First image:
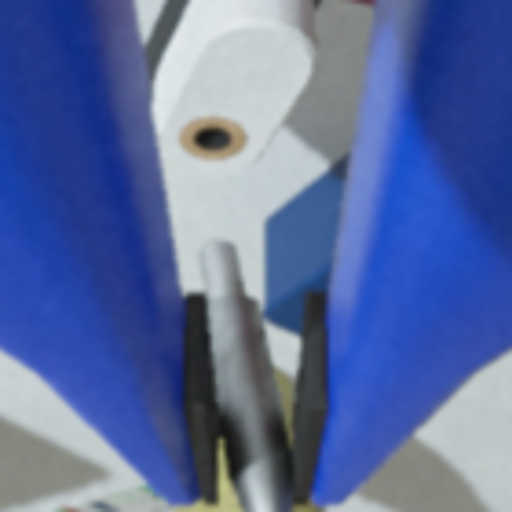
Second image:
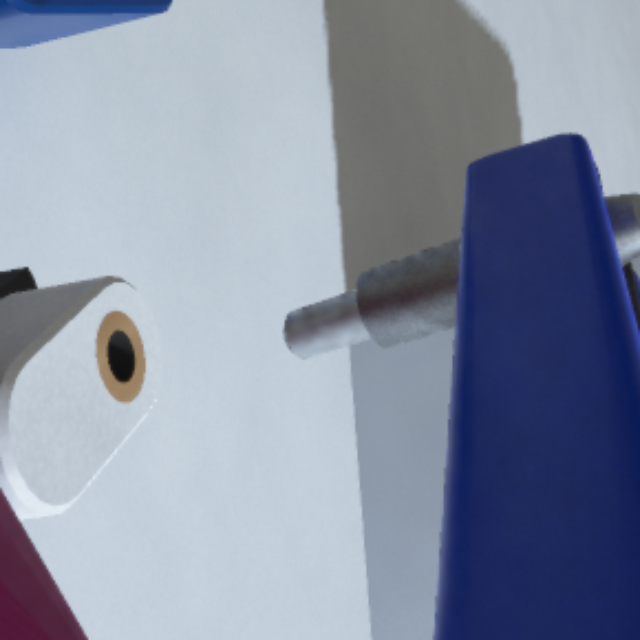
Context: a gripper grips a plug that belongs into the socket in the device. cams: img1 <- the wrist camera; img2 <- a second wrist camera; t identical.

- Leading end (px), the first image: (216, 246)
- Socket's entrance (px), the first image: (212, 138)
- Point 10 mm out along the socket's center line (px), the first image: (211, 187)
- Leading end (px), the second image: (292, 337)
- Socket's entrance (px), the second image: (121, 356)
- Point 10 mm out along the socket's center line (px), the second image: (197, 343)
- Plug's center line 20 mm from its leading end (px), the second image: (451, 284)
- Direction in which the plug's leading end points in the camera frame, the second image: [-0.86, 0.33, 0.40]
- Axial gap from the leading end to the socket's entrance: 23.0 mm
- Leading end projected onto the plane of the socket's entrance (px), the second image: (110, 367)
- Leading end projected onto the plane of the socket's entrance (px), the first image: (219, 127)
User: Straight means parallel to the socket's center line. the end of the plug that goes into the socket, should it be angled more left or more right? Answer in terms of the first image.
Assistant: right
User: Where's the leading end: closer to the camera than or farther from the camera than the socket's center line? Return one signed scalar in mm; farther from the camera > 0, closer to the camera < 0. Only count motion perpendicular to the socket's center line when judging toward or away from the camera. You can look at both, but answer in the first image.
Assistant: -2.6
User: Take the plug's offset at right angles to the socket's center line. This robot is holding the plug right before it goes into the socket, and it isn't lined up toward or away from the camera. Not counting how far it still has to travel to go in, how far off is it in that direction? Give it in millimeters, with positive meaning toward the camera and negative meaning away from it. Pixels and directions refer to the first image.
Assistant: +2.6 mm
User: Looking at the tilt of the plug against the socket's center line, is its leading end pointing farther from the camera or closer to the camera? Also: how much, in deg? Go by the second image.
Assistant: 7 deg farther
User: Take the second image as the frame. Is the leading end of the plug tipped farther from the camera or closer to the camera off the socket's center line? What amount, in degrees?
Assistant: 7 deg farther
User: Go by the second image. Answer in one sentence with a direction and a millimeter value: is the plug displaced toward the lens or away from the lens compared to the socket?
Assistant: It is displaced 2.6 mm toward the lens.
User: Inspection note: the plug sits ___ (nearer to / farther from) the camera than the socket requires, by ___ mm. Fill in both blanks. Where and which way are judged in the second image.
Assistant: Nearer to, 2.6 mm
